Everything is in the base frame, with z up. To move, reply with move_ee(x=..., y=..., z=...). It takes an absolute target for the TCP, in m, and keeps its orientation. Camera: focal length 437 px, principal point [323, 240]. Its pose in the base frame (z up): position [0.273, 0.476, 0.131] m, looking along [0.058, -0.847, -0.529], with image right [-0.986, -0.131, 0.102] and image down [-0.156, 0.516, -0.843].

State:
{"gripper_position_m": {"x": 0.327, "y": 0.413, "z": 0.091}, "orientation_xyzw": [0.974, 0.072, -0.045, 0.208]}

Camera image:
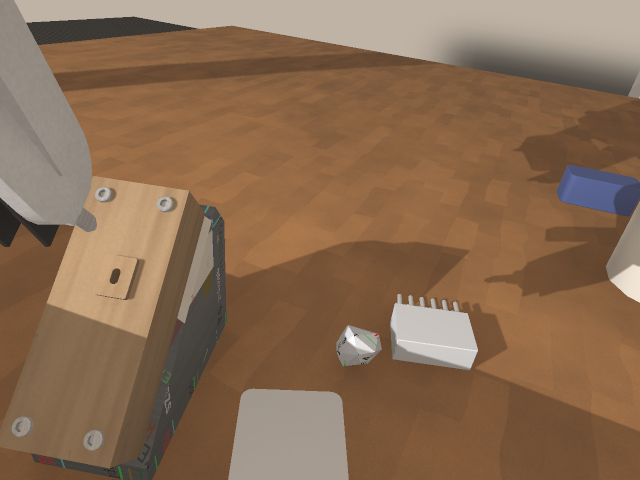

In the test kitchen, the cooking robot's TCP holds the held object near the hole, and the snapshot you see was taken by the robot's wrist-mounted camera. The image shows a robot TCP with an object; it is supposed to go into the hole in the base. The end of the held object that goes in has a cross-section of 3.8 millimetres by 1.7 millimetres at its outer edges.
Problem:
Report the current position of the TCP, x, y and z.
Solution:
{"x": 0.327, "y": 0.413, "z": 0.091}
